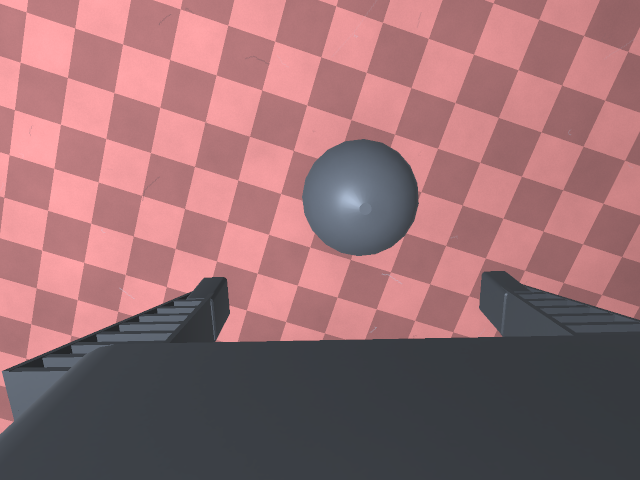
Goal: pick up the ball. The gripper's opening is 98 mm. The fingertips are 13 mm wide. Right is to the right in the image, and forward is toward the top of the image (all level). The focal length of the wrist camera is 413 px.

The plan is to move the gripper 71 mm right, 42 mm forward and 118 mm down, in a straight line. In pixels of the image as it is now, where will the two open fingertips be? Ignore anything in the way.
[376, 163] and [530, 159]

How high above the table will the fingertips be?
25 mm

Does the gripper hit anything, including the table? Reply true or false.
true

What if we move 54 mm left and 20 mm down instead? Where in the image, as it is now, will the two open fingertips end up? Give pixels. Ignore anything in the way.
[116, 278] and [338, 273]

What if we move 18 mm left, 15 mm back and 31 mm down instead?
[206, 299] and [413, 294]
